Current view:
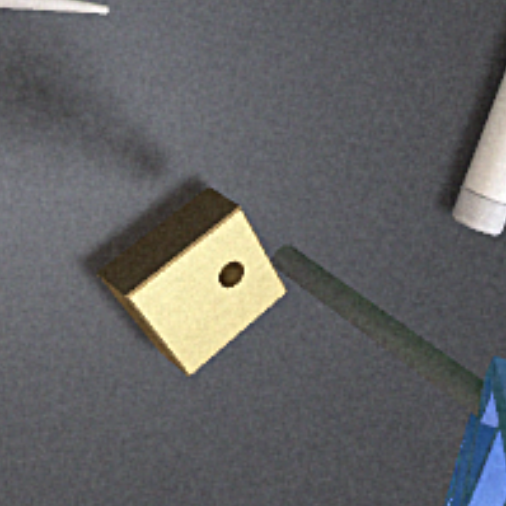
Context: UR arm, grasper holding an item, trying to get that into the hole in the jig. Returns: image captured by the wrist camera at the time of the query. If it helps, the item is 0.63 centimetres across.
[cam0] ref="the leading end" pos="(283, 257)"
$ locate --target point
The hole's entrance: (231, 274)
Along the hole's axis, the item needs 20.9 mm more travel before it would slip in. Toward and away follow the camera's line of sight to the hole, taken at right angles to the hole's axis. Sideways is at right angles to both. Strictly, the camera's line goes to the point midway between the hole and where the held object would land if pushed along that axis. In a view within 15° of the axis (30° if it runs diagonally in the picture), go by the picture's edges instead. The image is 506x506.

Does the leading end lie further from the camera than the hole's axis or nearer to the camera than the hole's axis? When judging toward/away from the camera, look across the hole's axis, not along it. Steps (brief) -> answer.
Leading end at (283, 257), hole at (231, 274)
Gap along the axis ≈ 20.9 mm
Pushed straight in, it lands at (231, 222)
Its miss has a component of 31.0 px nearer to the camera
Scale that way ≈ 3.11 px/mm
Offset = 31.0 / 3.11 = 10.0 mm
Answer: nearer
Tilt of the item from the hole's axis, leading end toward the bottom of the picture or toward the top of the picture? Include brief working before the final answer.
Leading end at (283, 257)
50 mm back along its center line: (435, 366)
If it were straight, that would be at (438, 358)
The difference has a component of 8.2 px toward the bottom of the picture
At about 5.09 px/mm, that's 8.2 / 5.09 = 1.6 mm
Its back end leans asin(1.6 / 50) = 2° that way, so its leading end points toward the top of the picture
Answer: up
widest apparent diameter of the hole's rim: 30 px
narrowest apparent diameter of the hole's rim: 22 px
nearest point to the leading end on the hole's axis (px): (282, 310)
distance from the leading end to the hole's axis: 14.4 mm
